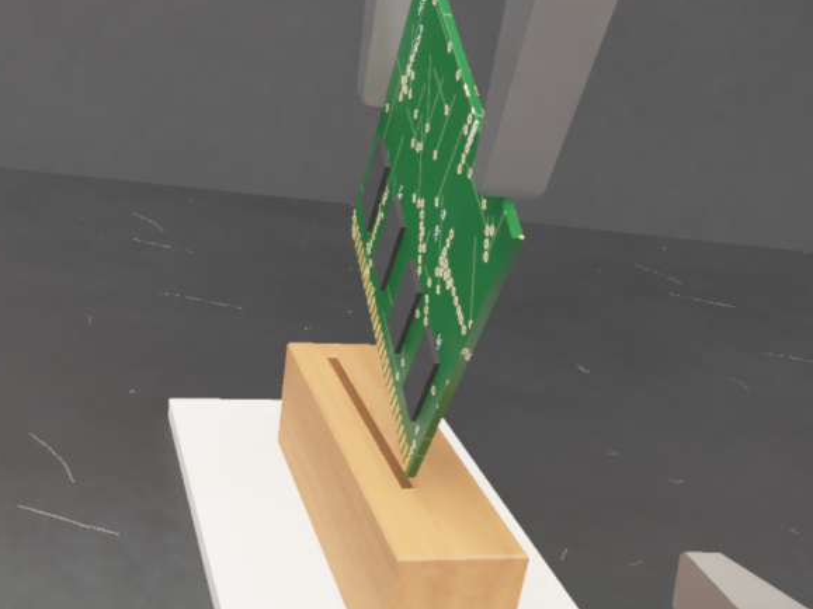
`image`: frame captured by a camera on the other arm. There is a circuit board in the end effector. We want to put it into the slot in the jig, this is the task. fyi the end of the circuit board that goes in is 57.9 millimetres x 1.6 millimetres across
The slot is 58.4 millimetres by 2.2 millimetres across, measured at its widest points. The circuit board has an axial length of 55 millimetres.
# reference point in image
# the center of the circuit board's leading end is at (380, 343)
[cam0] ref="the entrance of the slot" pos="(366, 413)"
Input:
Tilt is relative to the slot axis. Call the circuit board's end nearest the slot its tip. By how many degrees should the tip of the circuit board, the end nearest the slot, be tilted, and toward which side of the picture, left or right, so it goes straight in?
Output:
7° to the right
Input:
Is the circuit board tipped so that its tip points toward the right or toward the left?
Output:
Its tip points toward the left.
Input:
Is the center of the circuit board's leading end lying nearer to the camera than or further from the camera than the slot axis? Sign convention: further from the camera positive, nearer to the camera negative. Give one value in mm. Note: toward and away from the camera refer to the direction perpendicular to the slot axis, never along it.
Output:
-6.8
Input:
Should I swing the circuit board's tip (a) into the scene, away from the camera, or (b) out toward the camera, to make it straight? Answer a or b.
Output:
b
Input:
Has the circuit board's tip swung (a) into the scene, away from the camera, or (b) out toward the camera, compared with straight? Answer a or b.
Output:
a
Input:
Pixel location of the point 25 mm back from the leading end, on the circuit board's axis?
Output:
(415, 242)
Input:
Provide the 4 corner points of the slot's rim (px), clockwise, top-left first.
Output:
(328, 356), (338, 356), (415, 485), (402, 486)
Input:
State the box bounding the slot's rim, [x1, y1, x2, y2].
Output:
[328, 356, 415, 486]
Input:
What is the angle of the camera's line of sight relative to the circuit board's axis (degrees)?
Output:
43
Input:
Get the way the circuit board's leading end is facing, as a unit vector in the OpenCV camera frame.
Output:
[-0.15, 0.51, 0.85]
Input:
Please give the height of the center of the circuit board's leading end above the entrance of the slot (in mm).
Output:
17.0
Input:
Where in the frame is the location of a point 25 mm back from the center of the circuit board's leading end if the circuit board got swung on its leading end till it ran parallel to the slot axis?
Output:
(401, 203)
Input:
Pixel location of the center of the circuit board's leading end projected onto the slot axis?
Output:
(379, 329)
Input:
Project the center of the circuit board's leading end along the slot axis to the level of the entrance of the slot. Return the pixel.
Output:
(367, 428)
